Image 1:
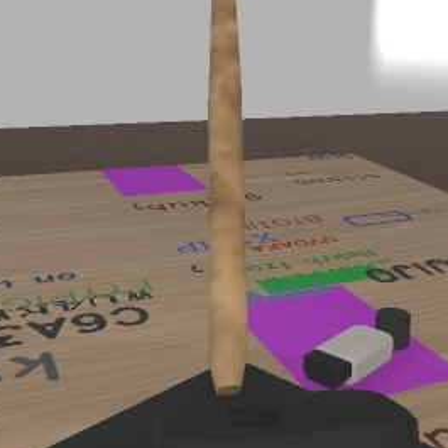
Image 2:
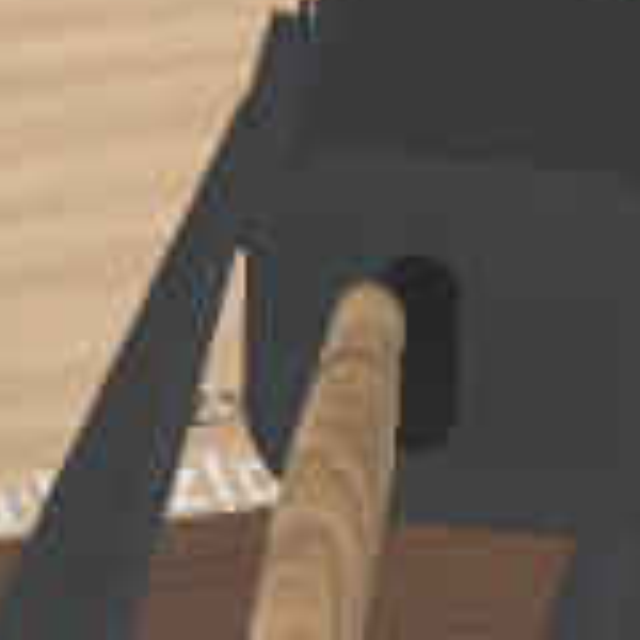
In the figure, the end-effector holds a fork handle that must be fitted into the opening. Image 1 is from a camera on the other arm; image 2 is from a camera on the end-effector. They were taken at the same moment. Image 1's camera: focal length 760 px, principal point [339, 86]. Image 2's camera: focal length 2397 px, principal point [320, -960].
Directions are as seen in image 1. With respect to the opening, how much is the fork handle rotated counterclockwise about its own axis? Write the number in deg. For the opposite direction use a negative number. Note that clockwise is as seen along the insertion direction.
-2
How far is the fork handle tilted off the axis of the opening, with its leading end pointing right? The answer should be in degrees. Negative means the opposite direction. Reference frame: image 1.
0
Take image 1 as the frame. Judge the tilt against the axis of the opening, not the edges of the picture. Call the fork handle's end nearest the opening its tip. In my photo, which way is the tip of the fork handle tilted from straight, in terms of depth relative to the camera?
Toward the camera
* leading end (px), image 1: [228, 390]
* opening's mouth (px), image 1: [253, 415]
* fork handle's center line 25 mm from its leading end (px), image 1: [225, 200]
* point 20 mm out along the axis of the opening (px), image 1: [249, 250]
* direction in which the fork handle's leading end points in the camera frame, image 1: [0.09, 0.87, -0.48]
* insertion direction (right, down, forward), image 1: [0.05, 0.98, -0.20]
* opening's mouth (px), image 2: [415, 353]
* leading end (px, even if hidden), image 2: [367, 373]
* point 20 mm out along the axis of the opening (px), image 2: [388, 541]
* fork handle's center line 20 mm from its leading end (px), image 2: [346, 459]
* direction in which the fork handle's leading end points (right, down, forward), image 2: [0.08, 0.28, 0.96]
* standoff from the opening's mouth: 3.2 mm
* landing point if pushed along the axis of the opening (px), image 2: [372, 347]
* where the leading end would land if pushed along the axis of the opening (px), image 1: [229, 418]
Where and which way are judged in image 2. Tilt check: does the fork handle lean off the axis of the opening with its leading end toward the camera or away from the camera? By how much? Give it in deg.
away, 17°
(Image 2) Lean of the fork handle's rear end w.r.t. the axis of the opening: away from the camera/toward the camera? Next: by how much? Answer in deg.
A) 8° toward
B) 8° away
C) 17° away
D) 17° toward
D
